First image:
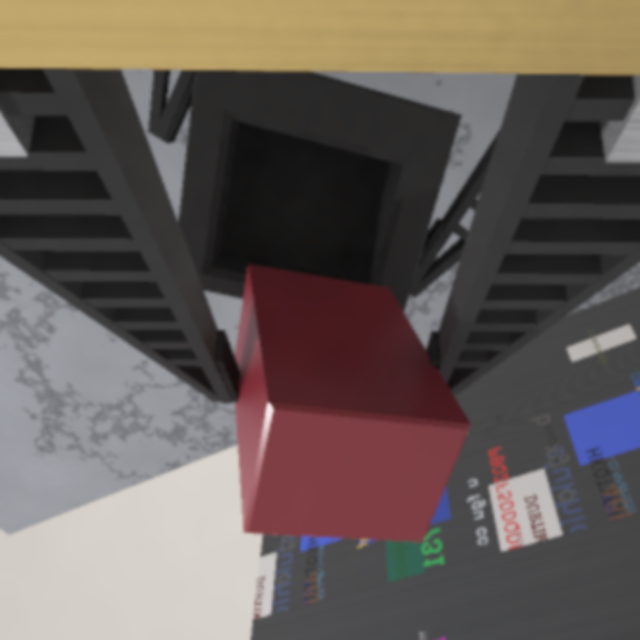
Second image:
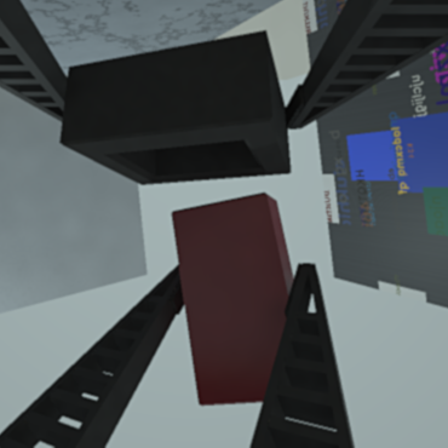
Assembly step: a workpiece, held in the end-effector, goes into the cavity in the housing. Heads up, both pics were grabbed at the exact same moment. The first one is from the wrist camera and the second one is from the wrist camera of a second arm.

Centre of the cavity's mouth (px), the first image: [304, 218]
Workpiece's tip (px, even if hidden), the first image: [309, 327]
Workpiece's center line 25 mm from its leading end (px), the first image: [322, 371]
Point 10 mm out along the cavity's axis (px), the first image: [305, 225]
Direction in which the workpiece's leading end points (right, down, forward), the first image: [-0.18, -0.58, 0.79]
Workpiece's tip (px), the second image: [226, 204]
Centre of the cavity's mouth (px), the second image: [191, 164]
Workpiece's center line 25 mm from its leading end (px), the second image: [237, 265]
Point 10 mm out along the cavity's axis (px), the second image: [191, 190]
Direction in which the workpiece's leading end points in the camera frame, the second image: [-0.16, -0.95, 0.27]
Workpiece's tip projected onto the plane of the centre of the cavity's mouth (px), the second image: [225, 179]
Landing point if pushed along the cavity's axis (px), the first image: [308, 316]
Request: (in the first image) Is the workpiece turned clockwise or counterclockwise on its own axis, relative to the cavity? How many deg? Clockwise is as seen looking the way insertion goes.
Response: 1° counterclockwise
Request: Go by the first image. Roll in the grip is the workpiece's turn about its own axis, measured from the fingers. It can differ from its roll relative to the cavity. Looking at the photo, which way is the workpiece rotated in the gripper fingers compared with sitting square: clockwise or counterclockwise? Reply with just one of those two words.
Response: clockwise
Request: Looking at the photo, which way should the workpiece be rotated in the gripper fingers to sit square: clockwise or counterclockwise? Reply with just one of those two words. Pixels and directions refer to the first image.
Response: counterclockwise
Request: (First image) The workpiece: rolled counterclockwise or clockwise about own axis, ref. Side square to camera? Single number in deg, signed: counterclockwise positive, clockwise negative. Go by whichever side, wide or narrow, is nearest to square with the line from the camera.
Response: -27
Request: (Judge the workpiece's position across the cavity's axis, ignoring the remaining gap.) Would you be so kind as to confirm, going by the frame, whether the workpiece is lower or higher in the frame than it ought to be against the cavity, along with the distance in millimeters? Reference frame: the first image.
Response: Lower, 27.4 mm
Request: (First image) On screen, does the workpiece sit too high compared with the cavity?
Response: No
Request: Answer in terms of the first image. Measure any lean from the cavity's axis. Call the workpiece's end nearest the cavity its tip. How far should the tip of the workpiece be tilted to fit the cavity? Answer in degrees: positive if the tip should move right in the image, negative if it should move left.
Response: +6°
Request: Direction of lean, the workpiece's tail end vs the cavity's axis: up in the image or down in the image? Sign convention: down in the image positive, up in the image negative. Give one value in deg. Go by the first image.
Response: 7
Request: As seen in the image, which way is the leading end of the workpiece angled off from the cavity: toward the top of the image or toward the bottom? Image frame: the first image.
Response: top
